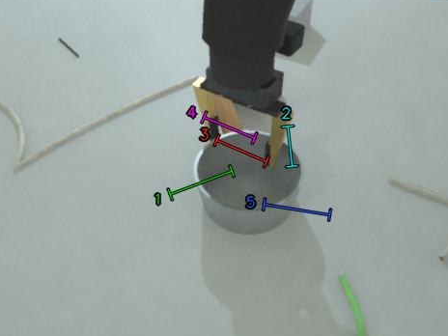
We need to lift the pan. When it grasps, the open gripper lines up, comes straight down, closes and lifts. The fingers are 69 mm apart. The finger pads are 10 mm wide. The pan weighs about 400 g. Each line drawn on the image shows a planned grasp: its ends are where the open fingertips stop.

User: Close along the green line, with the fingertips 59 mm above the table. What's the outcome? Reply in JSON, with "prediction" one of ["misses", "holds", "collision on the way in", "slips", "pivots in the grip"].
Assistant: {"prediction": "misses"}
